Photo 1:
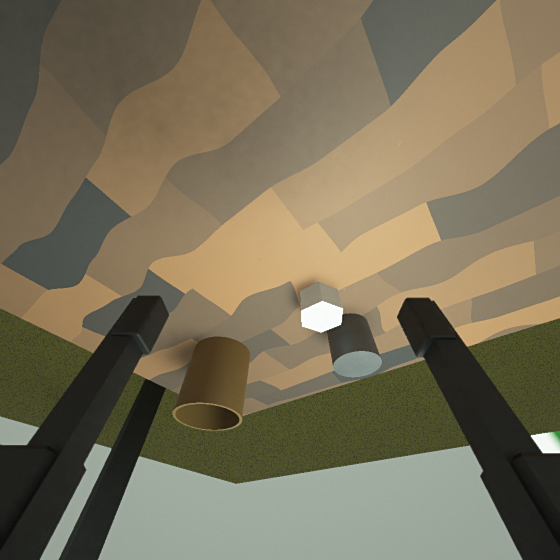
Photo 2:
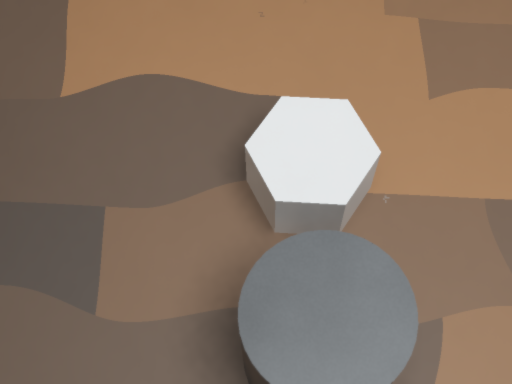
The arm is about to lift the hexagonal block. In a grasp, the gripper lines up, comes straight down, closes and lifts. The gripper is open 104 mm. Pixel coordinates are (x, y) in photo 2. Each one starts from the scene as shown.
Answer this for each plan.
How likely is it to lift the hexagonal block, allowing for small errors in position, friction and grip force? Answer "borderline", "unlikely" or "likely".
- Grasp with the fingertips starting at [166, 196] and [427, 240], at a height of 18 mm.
borderline
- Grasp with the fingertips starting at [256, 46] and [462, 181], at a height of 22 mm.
unlikely
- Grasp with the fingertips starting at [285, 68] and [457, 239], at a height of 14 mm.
unlikely
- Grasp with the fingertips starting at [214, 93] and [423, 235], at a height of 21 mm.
likely
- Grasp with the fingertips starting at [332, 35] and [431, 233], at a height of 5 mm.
unlikely
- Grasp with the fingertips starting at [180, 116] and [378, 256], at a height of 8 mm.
likely
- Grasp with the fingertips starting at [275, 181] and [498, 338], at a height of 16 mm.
unlikely
